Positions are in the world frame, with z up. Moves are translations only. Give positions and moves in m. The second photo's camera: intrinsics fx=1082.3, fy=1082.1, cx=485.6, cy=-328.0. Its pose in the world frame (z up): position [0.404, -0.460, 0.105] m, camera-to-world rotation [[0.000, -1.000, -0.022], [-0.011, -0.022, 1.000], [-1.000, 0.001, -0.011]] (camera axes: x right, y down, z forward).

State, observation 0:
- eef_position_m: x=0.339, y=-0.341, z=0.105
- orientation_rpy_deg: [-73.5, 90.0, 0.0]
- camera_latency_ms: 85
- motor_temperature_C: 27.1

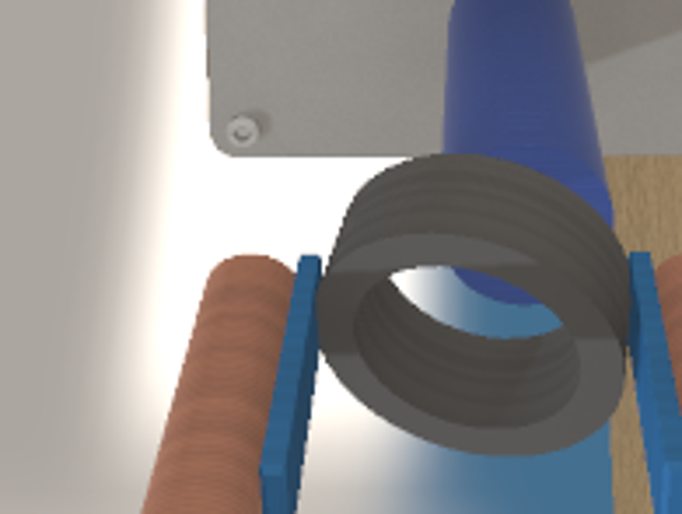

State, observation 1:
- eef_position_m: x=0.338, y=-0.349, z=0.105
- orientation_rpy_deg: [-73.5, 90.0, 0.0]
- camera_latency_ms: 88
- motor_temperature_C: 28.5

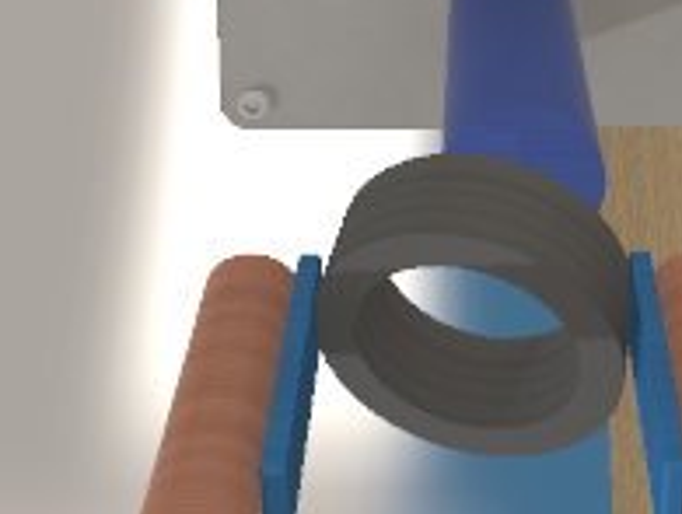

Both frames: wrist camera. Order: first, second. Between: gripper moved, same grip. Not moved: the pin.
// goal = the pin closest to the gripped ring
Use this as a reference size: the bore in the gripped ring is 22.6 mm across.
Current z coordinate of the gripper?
0.105

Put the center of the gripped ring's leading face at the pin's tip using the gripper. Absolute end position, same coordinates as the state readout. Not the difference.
x=0.338, y=-0.332, z=0.100

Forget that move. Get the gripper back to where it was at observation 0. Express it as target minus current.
x=0.001, y=0.008, z=0.000
